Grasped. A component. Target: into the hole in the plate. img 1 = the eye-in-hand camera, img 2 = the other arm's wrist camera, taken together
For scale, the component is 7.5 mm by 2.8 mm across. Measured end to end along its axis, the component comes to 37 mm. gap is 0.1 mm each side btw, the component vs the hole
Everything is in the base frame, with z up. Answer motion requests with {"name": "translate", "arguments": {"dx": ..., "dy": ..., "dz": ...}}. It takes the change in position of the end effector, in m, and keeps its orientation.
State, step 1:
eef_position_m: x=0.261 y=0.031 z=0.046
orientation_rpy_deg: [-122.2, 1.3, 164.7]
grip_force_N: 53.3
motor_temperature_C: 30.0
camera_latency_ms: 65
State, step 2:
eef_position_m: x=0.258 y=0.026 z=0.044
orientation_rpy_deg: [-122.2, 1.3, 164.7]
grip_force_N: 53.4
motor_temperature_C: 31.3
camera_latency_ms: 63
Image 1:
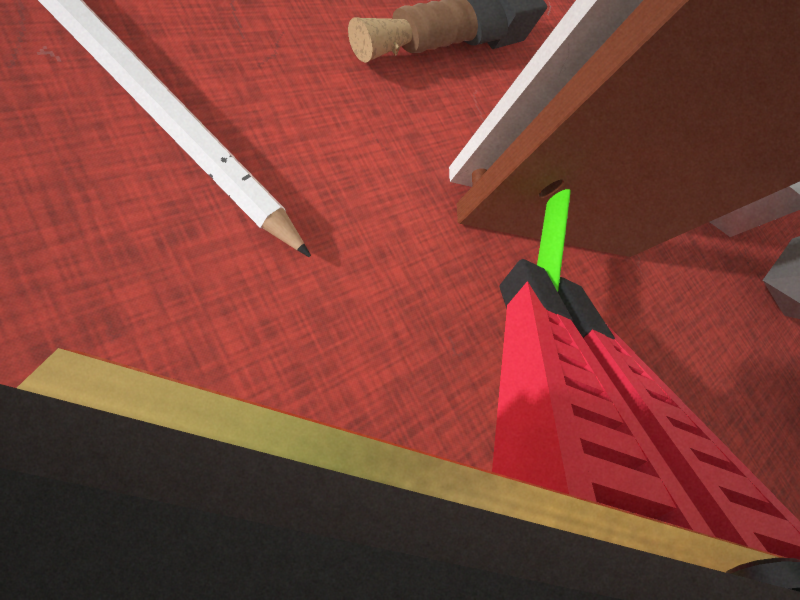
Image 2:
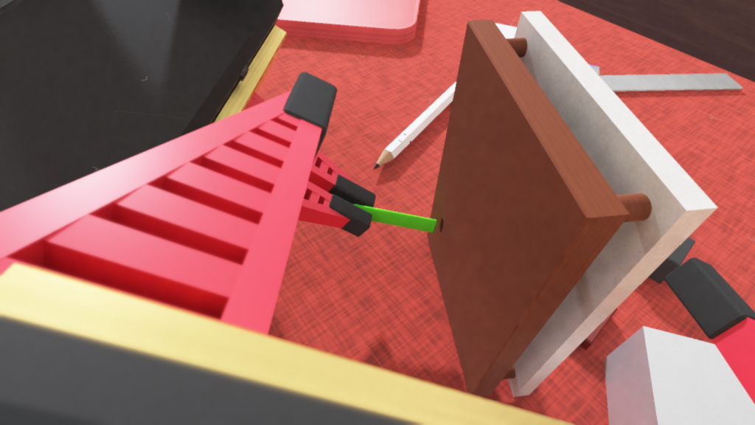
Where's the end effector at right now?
x=0.258 y=0.026 z=0.044

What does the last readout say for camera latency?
63 ms
